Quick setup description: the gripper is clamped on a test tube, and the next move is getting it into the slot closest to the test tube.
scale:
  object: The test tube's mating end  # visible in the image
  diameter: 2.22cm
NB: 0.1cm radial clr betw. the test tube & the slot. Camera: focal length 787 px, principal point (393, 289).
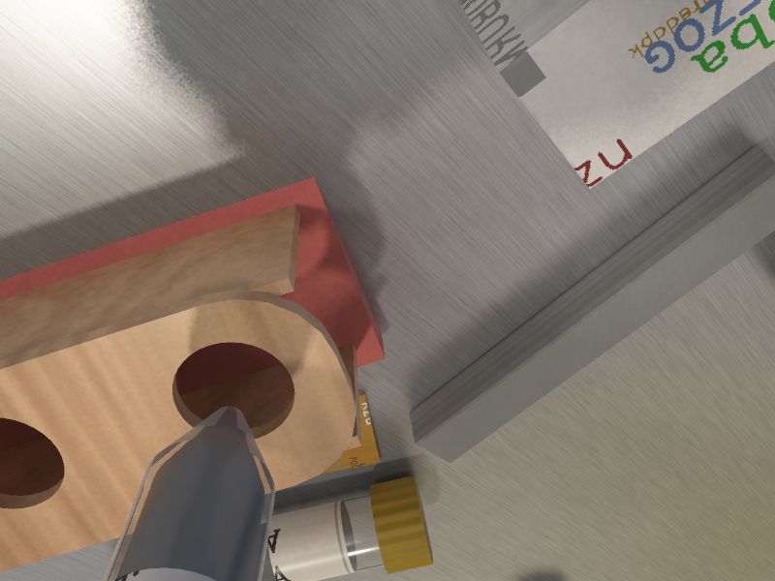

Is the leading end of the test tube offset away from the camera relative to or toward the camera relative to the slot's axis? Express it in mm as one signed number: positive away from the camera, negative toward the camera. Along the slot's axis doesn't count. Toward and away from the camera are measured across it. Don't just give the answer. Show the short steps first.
Leading end at (229, 417), slot at (234, 393)
Gap along the axis ≈ 8.0 mm
Pushed straight in, it lands at (234, 393)
Its miss has a component of 0.4 px toward the camera
Scale that way ≈ 4.08 px/mm
Offset = 0.4 / 4.08 = 0.1 mm
Answer: -0.1
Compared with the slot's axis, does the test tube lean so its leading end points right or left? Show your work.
Leading end at (229, 417)
30 mm back along its center line: (197, 534)
If it were straight, that would be at (208, 534)
The difference has a component of 10.6 px left
At about 6.44 px/mm, that's 10.6 / 6.44 = 1.6 mm
Its tail end leans asin(1.6 / 30) = 3° that way, so its leading end points right
Answer: Right
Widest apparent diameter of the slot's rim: 122 px
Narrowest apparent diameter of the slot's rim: 98 px
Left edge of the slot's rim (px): (172, 384)
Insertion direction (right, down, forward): [-0.07, -0.47, 0.88]
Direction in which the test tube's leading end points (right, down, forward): [-0.01, -0.47, 0.88]
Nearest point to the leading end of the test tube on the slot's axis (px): (229, 418)
